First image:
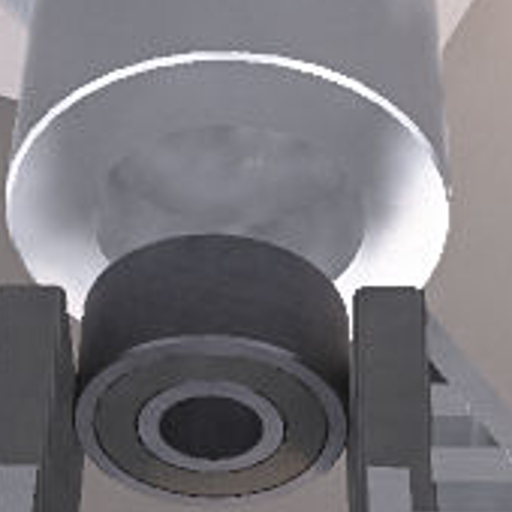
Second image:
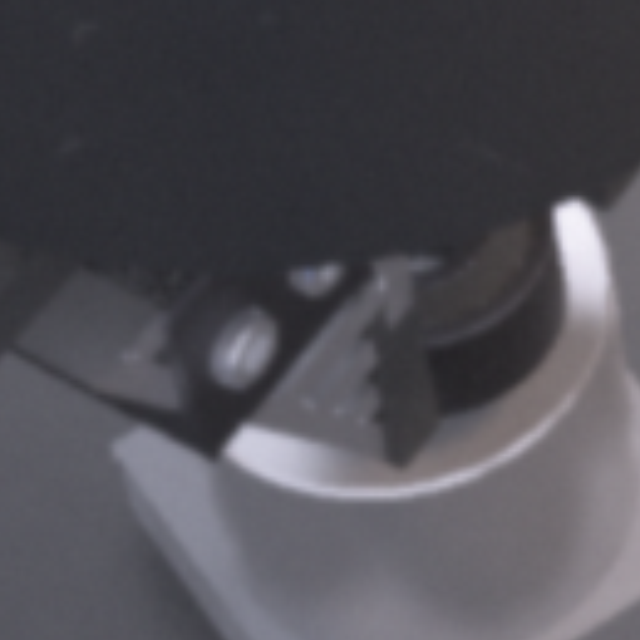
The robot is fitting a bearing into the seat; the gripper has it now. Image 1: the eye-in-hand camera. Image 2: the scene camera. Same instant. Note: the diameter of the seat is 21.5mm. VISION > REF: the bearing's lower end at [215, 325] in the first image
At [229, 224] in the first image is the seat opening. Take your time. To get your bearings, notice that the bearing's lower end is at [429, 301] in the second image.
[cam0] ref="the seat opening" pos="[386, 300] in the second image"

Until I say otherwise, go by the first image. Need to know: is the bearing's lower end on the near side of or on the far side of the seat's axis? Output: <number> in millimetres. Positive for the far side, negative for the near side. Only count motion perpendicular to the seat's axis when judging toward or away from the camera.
5.7

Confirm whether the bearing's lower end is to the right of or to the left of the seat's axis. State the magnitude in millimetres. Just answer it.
left, 0.8 mm
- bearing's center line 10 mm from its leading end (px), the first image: [211, 426]
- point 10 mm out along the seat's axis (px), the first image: [226, 320]
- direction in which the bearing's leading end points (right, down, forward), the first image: [0.01, -0.75, 0.66]
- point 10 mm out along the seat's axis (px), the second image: [368, 227]
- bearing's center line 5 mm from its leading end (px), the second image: [421, 264]
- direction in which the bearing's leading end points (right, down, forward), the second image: [0.02, 0.56, 0.83]
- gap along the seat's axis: 5.6 mm
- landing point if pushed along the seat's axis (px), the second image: [438, 341]
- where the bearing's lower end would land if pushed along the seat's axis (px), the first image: [217, 273]
